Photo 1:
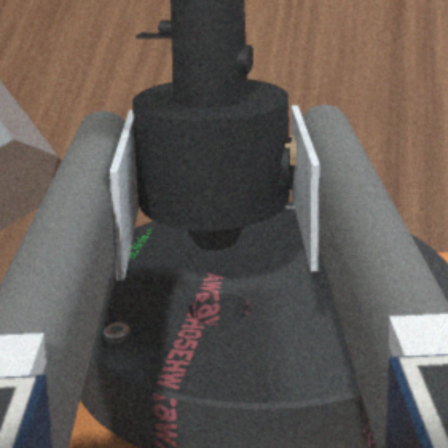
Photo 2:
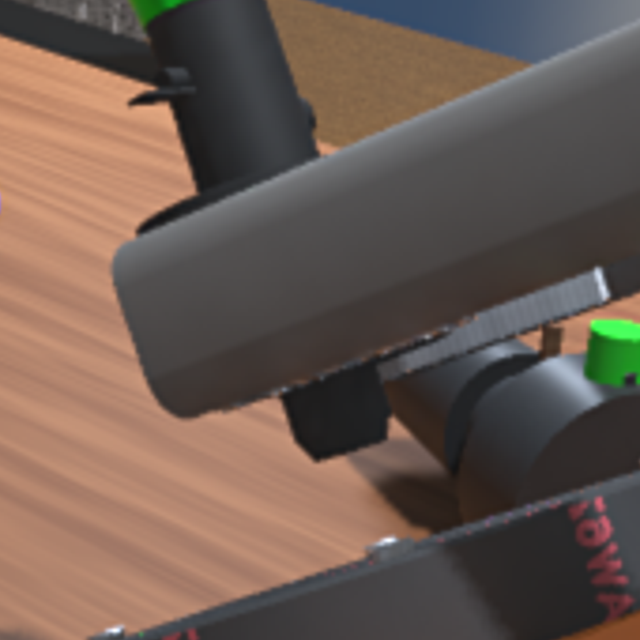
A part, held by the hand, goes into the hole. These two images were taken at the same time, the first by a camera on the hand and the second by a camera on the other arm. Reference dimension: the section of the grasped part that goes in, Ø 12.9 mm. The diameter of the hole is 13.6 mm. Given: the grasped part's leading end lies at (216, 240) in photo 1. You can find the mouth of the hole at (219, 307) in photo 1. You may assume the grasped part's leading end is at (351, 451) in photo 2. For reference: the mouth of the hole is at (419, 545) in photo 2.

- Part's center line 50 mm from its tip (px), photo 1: (208, 22)
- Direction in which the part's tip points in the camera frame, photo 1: [0.01, 0.97, 0.25]
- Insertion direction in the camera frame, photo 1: [0.00, 0.97, 0.25]
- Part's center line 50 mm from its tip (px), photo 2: (223, 66)
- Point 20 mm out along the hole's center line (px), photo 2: (369, 393)
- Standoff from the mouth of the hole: 13.9 mm
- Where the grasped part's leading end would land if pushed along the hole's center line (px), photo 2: (386, 556)
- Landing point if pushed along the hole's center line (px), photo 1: (217, 296)
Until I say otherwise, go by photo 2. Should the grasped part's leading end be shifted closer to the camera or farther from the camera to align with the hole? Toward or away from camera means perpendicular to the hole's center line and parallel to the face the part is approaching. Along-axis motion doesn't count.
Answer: Closer
